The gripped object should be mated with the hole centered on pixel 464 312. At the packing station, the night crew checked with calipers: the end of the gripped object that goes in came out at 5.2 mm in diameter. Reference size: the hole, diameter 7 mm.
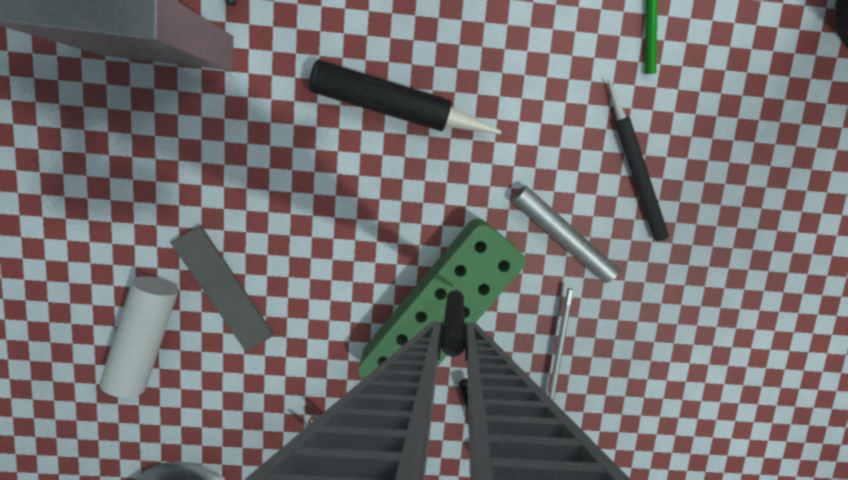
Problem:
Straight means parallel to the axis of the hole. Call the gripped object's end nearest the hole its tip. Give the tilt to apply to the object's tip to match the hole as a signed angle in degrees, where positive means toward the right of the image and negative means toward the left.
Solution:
-4.2°
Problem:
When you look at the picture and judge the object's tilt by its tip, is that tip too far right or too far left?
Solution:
The tip is too far right.
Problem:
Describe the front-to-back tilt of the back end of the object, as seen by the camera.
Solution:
Leaning toward the camera
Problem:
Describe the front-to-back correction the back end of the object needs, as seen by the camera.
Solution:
Leaning away from the camera
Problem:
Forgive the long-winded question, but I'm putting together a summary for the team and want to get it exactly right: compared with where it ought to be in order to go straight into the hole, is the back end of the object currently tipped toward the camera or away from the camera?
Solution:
Toward
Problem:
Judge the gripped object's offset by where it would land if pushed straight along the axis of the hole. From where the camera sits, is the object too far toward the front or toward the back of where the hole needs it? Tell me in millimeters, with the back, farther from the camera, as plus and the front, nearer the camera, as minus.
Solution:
-15.9 mm
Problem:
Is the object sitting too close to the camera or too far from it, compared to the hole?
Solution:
Too close
